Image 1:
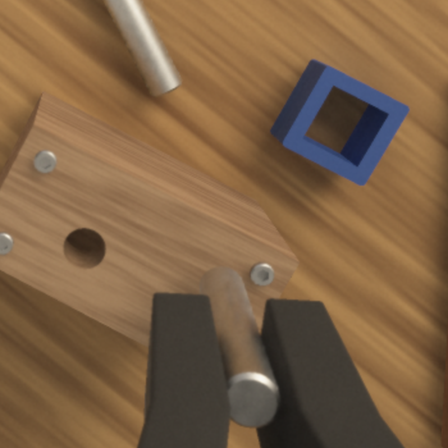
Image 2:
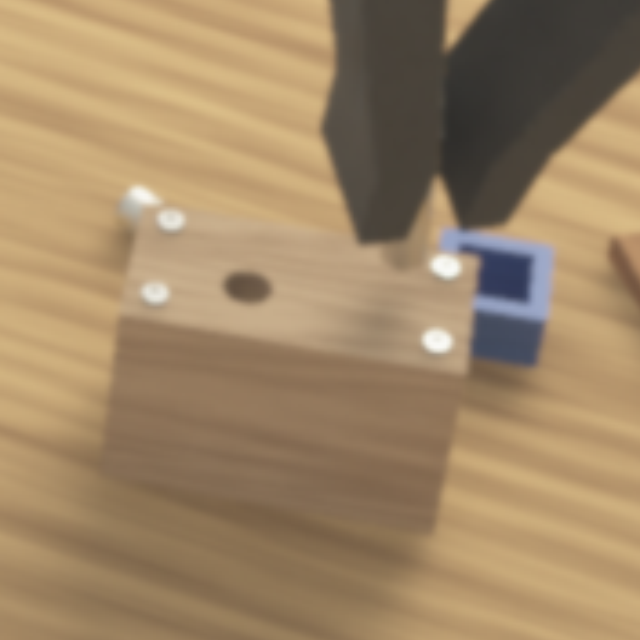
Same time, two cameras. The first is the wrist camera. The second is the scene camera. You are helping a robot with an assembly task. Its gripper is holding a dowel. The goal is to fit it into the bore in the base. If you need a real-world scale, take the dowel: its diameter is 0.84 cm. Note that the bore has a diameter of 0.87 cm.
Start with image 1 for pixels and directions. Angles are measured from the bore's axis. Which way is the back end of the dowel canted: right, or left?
It's canted left.
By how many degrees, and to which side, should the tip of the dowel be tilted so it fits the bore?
4° to the left
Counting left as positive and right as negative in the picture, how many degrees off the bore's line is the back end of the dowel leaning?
4°
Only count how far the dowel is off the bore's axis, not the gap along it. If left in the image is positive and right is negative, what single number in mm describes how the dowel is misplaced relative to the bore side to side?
-24.8 mm
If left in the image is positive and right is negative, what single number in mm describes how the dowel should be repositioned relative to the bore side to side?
+24.8 mm
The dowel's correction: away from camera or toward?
Toward the camera.
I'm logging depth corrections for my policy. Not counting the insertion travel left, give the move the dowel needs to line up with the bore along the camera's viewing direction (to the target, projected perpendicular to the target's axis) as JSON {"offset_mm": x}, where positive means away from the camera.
{"offset_mm": -10.1}
